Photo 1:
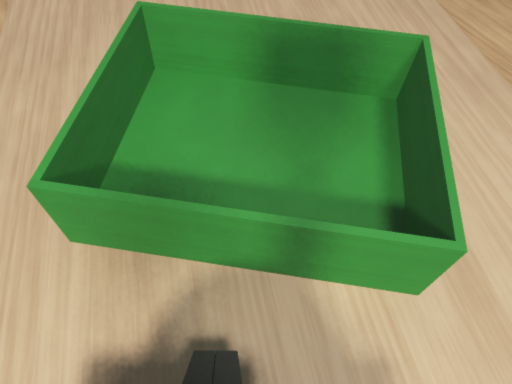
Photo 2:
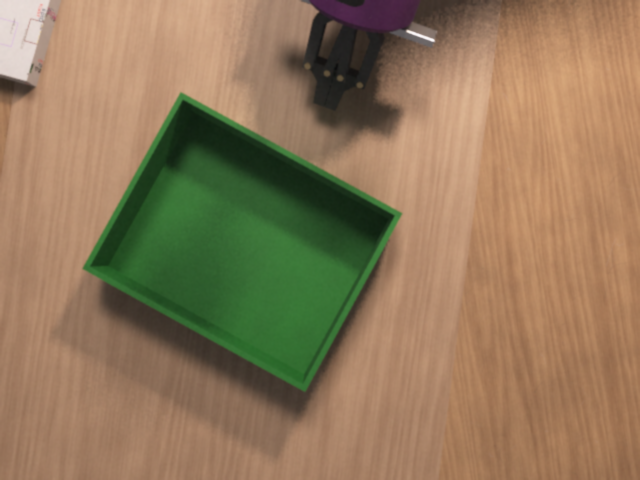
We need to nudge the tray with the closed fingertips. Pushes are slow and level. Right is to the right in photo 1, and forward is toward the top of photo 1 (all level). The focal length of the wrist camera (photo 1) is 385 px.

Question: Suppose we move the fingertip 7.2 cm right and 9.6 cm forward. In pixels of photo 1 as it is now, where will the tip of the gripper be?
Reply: [356, 176]

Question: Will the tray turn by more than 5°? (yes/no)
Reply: yes
